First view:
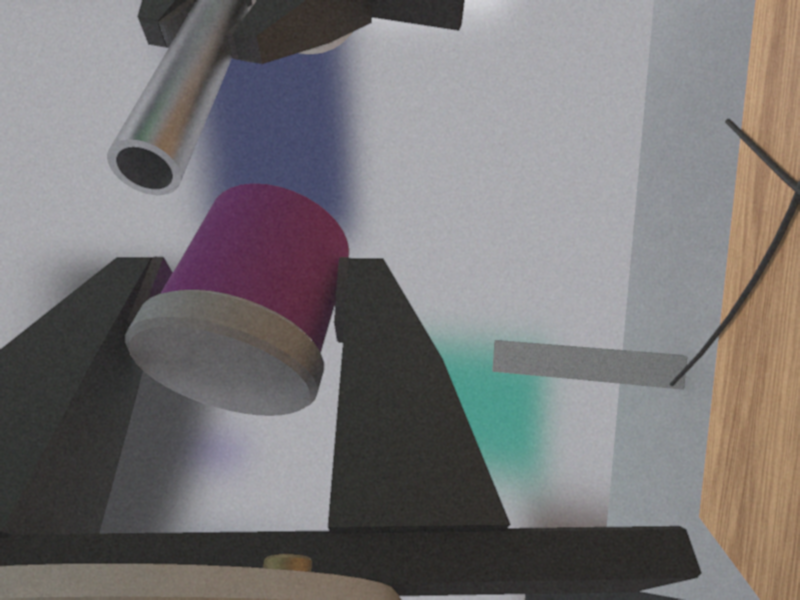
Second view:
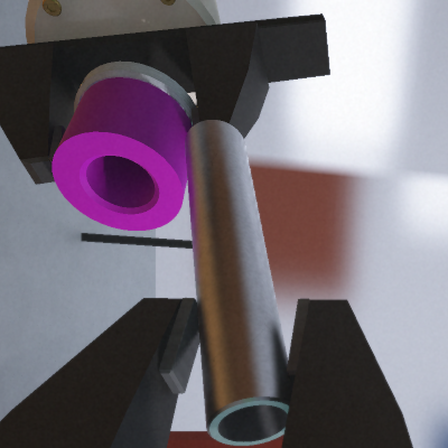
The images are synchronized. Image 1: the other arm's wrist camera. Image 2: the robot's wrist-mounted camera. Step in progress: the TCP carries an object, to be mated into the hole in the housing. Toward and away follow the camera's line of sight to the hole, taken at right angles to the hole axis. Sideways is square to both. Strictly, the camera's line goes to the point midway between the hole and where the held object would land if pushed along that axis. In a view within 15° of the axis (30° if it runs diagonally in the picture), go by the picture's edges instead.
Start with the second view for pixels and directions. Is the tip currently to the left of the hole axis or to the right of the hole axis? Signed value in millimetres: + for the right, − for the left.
19.1
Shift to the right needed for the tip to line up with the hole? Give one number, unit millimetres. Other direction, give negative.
-19.1
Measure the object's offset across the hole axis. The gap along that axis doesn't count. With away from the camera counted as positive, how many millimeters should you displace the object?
24.7 mm
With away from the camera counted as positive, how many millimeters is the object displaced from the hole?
-24.7 mm
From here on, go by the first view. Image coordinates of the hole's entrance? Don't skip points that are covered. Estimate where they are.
(280, 239)
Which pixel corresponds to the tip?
(145, 169)
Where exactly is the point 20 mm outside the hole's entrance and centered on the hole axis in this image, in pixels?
(304, 182)
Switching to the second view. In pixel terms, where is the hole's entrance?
(120, 185)
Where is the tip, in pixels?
(215, 146)
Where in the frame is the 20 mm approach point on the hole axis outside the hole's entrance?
(103, 235)
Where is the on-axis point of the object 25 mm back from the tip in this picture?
(224, 208)
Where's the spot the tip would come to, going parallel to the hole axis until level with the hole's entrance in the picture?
(217, 138)
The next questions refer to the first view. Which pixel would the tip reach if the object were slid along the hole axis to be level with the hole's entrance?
(136, 180)
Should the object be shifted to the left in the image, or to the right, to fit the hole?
It should be shifted to the right.
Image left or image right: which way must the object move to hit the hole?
Image right
